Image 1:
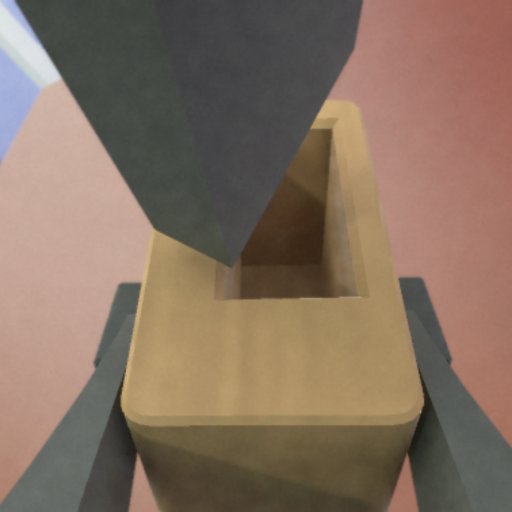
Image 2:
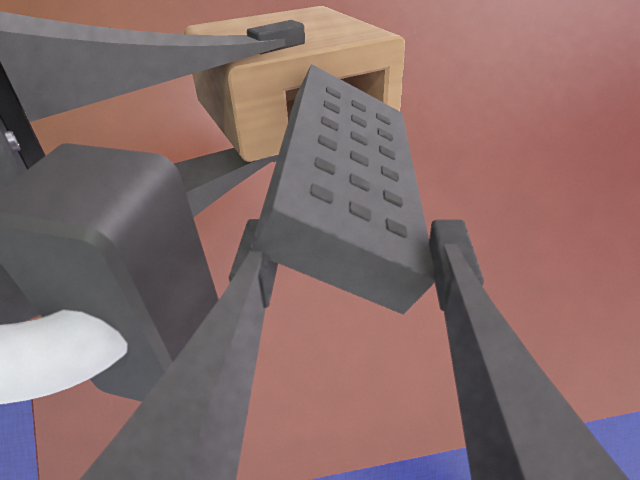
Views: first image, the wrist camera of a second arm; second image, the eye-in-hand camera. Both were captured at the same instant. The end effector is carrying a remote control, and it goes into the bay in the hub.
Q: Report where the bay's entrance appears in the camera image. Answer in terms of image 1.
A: (285, 195)

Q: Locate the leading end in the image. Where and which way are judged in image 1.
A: (255, 138)

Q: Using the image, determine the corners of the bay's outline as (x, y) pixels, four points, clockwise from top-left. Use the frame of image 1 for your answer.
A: (232, 125), (332, 121), (358, 290), (223, 293)

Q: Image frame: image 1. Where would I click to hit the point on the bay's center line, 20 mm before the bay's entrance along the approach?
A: (287, 71)

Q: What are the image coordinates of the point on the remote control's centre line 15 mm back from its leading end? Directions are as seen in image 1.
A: (250, 75)

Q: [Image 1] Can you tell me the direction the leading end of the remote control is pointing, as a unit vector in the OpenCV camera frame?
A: [0.09, 0.19, 0.98]

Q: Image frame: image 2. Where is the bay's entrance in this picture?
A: (339, 104)

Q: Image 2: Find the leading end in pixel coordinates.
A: (349, 103)

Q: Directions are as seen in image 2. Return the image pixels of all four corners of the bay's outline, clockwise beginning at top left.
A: (286, 91), (386, 70), (384, 114), (290, 138)

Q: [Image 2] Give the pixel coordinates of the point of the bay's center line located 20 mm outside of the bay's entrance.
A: (366, 122)

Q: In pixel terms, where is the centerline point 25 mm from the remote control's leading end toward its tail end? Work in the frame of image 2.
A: (348, 133)

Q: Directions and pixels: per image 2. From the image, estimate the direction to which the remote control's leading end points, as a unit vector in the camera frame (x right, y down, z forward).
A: [0.06, -0.62, 0.79]

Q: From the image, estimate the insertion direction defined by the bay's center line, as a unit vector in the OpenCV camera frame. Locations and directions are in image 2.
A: [-0.45, -0.55, 0.71]

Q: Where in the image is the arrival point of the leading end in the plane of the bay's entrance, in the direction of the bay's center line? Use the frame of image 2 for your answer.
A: (334, 93)

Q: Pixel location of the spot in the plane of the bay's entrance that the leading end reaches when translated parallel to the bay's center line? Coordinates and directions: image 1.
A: (257, 203)

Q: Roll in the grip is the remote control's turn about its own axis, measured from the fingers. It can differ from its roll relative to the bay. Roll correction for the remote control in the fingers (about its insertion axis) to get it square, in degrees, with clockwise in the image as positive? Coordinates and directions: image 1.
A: -29°

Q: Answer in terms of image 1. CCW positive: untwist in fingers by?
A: +29°

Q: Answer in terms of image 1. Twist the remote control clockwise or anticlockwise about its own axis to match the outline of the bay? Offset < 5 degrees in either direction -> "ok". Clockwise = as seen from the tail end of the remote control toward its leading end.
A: Anticlockwise

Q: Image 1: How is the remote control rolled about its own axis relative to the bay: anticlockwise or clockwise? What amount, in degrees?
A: 29 degrees clockwise

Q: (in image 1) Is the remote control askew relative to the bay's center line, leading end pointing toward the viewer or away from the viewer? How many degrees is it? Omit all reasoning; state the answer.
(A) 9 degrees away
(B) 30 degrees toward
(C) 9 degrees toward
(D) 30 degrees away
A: D

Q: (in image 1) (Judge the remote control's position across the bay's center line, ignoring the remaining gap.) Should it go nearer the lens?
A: No

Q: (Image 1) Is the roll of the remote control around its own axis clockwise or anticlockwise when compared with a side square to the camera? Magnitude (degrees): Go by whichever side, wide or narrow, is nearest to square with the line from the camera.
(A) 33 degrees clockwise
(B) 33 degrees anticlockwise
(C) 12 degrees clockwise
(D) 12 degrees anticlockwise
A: A
